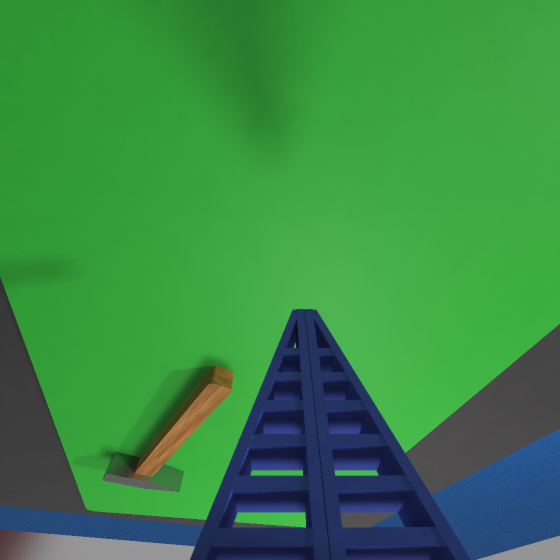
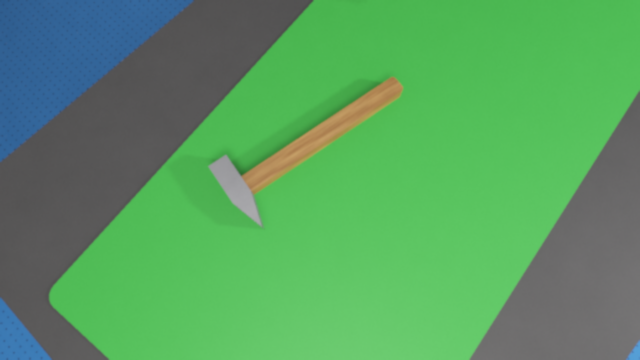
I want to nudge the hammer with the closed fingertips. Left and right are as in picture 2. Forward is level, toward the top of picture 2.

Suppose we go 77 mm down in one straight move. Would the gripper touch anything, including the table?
Yes
